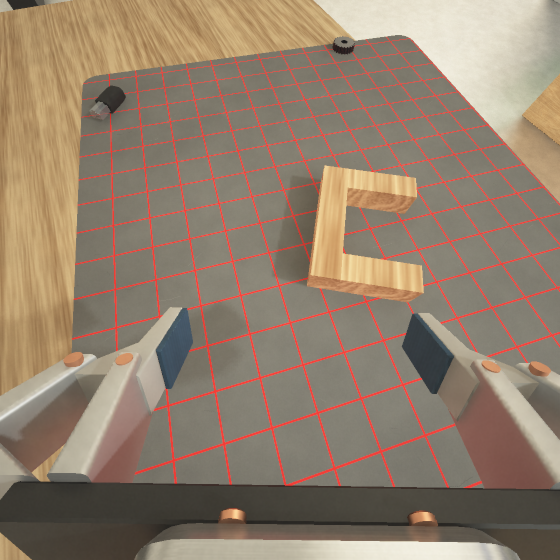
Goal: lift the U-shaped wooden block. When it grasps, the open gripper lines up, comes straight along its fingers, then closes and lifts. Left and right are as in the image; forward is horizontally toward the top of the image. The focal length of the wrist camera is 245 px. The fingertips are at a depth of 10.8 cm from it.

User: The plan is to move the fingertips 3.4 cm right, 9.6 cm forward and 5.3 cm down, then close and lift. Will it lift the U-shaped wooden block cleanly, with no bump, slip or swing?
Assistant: Yes

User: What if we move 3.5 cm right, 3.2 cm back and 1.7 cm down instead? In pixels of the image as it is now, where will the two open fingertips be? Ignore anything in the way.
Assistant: [269, 403] and [477, 407]

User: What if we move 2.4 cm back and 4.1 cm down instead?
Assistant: [208, 384] and [378, 388]

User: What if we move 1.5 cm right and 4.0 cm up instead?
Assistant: [200, 295] and [525, 303]

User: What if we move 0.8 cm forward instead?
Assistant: [193, 308] and [403, 313]

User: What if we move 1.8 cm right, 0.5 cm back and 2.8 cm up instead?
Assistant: [217, 320] and [504, 327]

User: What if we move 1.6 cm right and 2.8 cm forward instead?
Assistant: [231, 267] and [426, 272]

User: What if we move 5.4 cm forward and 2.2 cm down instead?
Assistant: [214, 245] and [370, 249]
